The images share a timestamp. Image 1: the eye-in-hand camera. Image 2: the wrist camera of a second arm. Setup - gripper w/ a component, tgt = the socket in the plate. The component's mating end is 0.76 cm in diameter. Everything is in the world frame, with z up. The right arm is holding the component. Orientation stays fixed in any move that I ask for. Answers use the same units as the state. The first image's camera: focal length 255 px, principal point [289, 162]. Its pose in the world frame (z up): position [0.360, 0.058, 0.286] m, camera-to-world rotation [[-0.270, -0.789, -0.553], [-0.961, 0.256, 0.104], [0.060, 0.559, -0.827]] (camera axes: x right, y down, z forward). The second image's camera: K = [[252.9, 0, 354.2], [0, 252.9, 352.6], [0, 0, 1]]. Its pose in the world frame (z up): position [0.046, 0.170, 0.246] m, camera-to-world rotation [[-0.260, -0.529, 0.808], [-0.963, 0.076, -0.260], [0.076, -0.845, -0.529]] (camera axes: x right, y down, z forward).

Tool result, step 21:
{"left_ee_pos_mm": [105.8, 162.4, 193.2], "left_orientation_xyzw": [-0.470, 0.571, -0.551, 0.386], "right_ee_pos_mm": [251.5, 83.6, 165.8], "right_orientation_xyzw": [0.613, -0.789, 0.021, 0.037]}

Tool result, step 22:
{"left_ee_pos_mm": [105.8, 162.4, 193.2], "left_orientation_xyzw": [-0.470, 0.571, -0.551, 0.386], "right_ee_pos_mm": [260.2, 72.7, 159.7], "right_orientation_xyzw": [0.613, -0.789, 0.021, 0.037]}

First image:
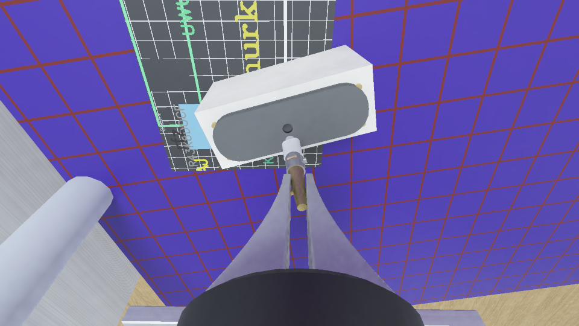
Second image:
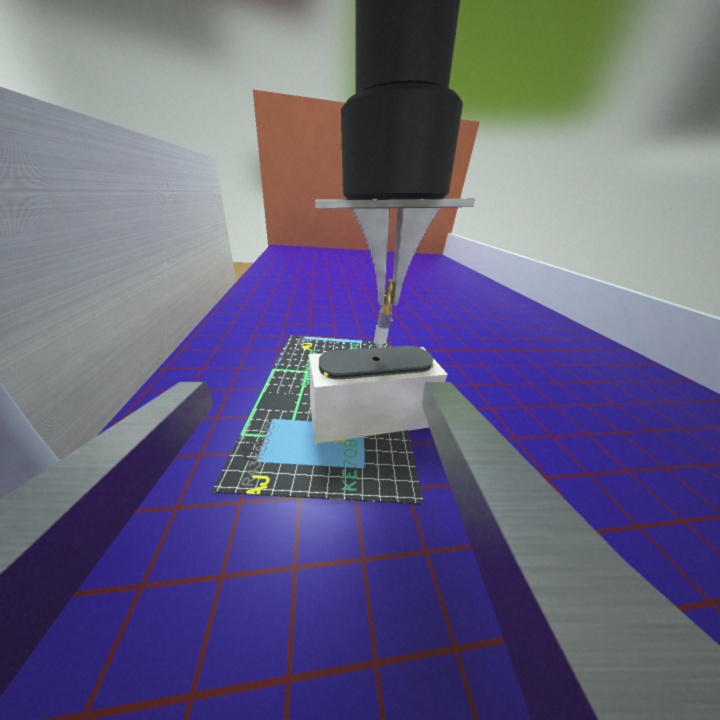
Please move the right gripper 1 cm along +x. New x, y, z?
[270.2, 72.7, 159.7]
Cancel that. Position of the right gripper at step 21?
[251.5, 83.6, 165.8]
